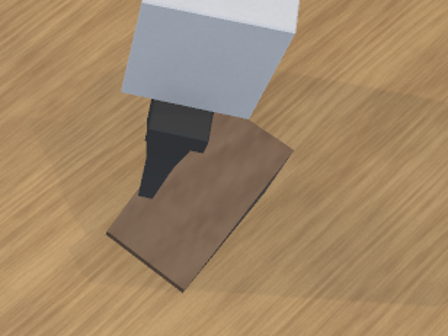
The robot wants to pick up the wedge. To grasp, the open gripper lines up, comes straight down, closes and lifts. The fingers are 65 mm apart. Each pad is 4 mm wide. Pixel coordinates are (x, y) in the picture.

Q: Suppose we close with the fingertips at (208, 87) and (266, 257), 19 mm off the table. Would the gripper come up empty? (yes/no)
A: yes
